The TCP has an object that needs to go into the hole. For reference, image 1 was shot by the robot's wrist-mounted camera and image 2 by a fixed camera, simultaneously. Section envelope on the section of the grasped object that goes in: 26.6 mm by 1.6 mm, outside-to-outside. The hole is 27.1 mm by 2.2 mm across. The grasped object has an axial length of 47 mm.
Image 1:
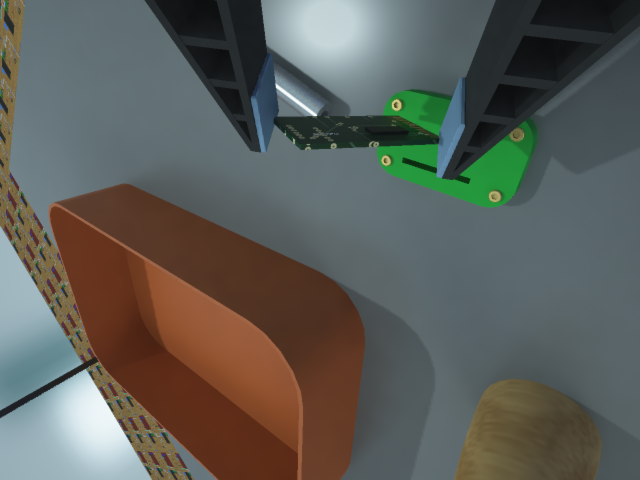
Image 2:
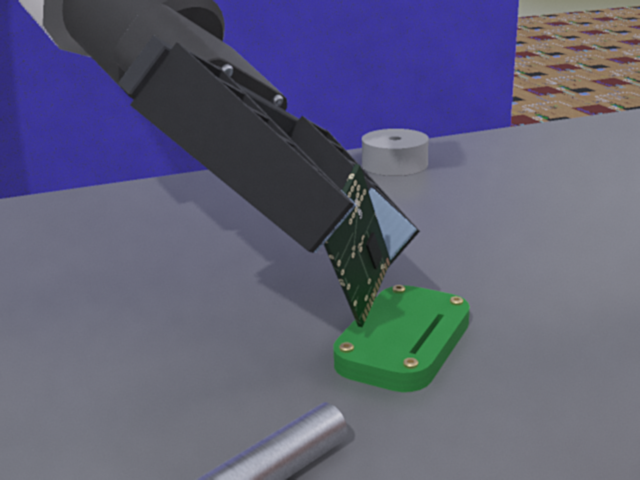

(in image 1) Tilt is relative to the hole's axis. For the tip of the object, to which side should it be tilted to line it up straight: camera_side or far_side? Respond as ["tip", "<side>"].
["tip", "far_side"]
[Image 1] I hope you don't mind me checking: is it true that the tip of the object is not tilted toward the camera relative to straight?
No
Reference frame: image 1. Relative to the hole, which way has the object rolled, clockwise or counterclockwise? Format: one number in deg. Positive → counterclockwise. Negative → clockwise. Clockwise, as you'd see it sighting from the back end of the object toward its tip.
0
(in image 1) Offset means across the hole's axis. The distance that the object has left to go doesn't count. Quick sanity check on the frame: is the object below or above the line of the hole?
Above
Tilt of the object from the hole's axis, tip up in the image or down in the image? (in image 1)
down
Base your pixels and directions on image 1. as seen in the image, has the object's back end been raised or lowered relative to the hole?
it's been raised.
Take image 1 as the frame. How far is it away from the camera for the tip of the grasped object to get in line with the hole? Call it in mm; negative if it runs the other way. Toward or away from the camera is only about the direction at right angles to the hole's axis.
7.8
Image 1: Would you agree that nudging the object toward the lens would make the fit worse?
Yes
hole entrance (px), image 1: [434, 170]
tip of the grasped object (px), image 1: [419, 128]
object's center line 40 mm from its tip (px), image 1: [308, 131]
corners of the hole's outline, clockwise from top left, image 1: [402, 157], [470, 178], [468, 184], [401, 162]
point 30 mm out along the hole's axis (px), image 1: [396, 192]
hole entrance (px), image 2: [427, 333]
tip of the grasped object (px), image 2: [375, 293]
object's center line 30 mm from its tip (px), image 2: [354, 236]
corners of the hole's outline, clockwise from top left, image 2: [438, 313], [444, 314], [415, 354], [408, 352]
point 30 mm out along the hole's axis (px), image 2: [429, 249]
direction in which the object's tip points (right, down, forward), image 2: [0.26, 0.61, 0.75]
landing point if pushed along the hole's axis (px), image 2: [375, 328]
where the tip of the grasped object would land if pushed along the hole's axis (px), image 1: [435, 122]
